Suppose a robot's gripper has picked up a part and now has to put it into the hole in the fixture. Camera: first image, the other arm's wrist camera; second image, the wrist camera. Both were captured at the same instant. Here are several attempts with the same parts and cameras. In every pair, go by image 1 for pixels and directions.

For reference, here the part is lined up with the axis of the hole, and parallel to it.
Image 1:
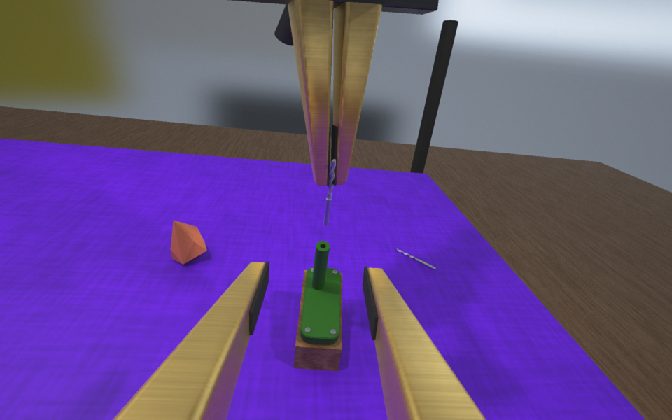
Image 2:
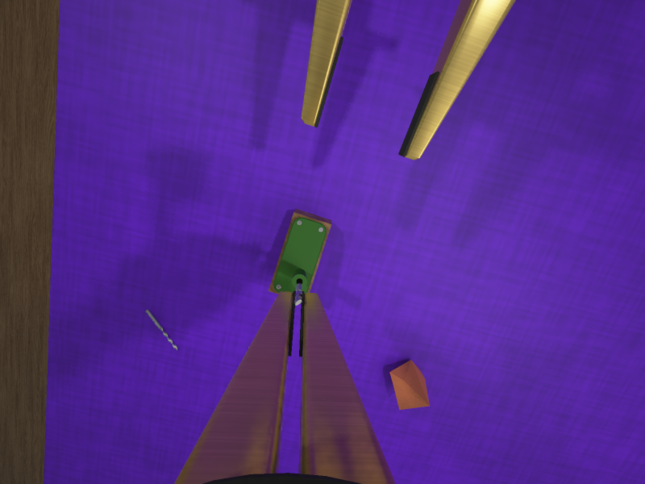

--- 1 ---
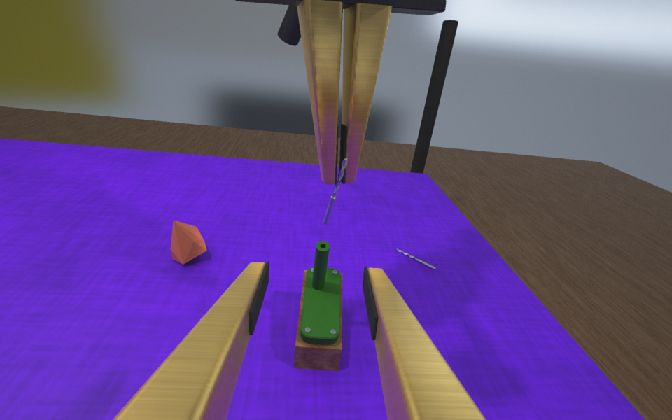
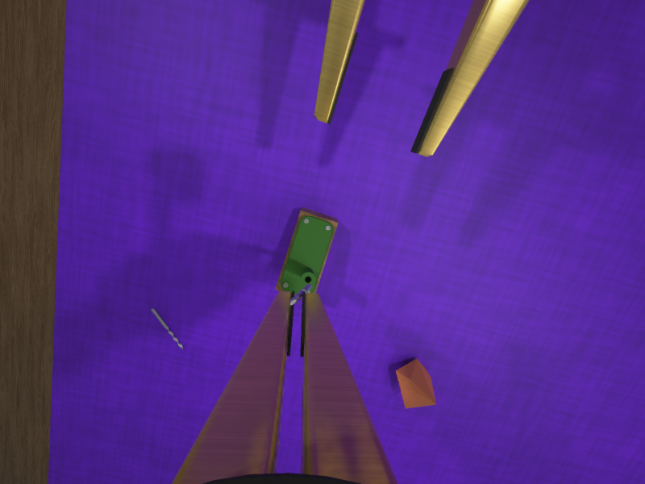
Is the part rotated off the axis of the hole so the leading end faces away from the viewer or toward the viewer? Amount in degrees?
3 deg toward
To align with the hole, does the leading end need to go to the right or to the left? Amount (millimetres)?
0.6 mm right
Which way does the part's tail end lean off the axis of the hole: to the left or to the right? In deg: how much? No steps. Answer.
8 deg right
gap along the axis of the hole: 22.4 mm
